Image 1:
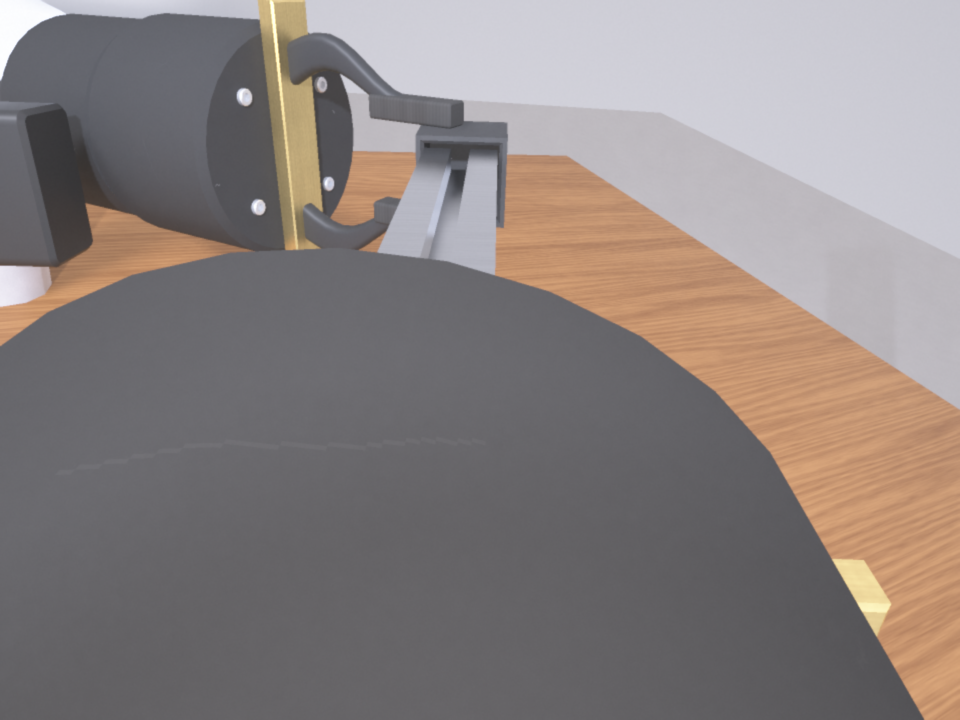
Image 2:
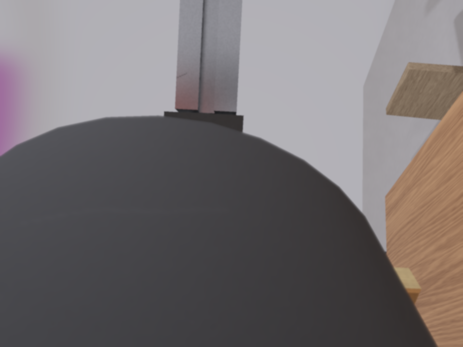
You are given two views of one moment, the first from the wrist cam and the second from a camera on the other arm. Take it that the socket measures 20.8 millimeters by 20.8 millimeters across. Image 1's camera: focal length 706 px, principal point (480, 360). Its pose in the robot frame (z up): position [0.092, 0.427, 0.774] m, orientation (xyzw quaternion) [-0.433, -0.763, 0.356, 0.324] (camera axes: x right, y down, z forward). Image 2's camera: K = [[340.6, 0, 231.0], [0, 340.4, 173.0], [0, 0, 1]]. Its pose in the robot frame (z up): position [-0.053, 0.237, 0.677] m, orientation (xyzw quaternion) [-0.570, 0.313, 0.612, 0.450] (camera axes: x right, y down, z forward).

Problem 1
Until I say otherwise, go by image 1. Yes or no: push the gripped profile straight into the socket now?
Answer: Yes. It's lined up and straight, so slide it straight in.

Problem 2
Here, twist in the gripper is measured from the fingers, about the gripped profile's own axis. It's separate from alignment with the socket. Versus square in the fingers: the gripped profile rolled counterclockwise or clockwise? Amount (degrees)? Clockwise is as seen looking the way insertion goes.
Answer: 0°
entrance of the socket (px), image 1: (460, 182)
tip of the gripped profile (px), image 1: (460, 185)
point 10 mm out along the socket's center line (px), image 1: (459, 192)
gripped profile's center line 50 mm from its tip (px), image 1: (448, 245)
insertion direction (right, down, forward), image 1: [0.03, -0.48, 0.88]
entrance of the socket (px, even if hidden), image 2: (206, 118)
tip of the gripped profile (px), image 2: (207, 114)
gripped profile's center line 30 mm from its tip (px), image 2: (212, 29)
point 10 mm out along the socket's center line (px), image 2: (208, 90)
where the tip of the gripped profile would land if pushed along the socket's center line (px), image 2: (207, 118)
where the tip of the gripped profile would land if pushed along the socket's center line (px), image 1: (460, 184)

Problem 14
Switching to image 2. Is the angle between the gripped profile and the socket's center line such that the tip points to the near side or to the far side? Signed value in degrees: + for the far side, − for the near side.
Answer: 0
